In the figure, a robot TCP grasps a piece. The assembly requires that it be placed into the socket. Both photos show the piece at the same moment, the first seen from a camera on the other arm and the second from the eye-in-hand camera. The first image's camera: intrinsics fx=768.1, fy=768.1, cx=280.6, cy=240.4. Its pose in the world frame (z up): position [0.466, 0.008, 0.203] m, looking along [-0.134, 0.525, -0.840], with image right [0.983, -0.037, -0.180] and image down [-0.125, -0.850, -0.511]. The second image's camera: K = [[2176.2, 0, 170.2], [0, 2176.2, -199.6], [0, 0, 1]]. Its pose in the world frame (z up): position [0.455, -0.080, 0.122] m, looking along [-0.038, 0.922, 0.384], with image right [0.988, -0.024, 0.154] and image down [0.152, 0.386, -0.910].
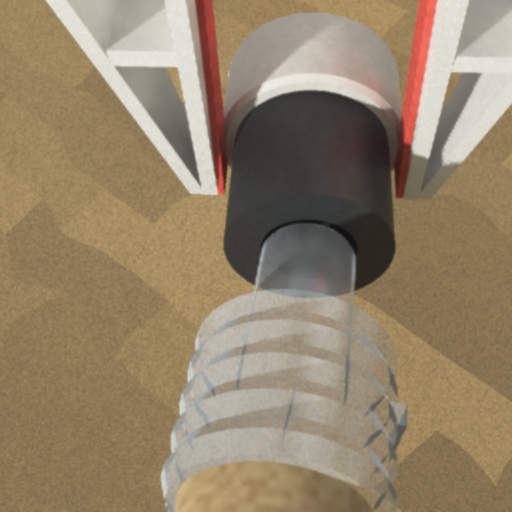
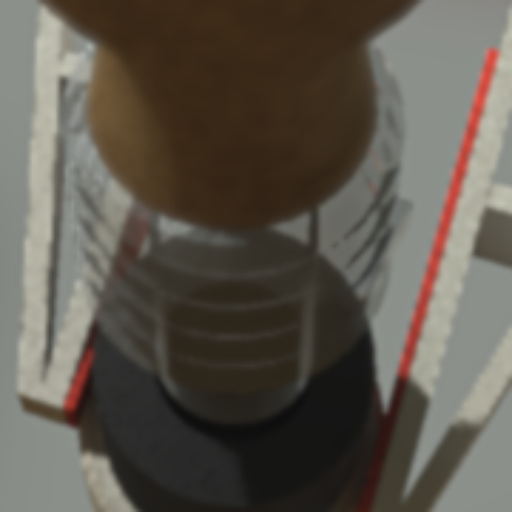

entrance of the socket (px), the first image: (308, 250)
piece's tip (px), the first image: (308, 257)
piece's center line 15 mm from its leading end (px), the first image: (291, 387)
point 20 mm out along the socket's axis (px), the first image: (304, 455)
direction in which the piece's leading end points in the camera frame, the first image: [0.11, -0.67, 0.74]
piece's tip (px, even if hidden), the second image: (234, 353)
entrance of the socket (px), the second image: (234, 360)
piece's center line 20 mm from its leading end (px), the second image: (232, 167)
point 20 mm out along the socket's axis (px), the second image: (239, 245)
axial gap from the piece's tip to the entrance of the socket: 0.9 mm
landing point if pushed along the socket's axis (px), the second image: (234, 358)
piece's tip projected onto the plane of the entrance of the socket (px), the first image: (308, 249)
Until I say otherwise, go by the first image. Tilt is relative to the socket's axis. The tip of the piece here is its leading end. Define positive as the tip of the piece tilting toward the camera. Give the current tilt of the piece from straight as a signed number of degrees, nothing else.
-10
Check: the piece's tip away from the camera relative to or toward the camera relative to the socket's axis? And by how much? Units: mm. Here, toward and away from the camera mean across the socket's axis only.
toward, 0.1 mm
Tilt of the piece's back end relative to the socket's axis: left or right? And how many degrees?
left, 4°
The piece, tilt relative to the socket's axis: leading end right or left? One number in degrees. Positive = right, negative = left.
4
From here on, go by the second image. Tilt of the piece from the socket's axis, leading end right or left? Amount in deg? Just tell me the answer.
right, 1°
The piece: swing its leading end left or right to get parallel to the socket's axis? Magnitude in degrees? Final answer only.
left, 1°
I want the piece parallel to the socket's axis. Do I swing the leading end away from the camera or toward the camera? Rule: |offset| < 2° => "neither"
away
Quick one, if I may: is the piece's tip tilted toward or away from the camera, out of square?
Toward
